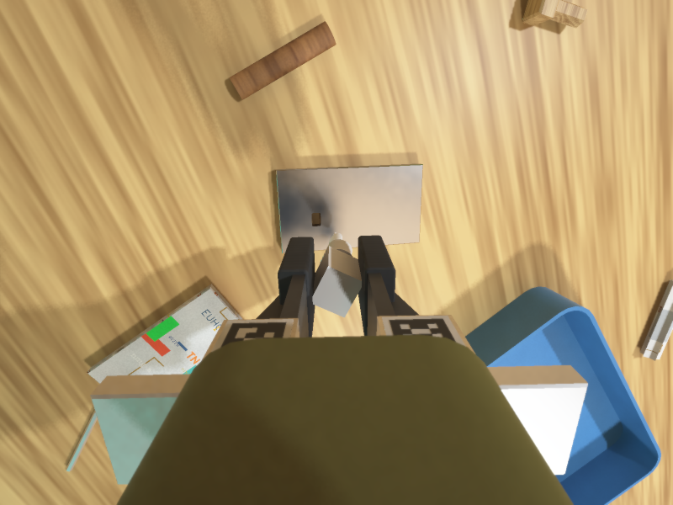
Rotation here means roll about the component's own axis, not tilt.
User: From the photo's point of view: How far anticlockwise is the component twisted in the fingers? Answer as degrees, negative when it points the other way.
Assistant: -27
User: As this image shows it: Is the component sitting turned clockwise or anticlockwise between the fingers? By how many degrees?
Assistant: clockwise, 27°
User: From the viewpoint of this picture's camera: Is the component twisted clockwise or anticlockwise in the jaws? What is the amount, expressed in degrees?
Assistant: clockwise, 27°
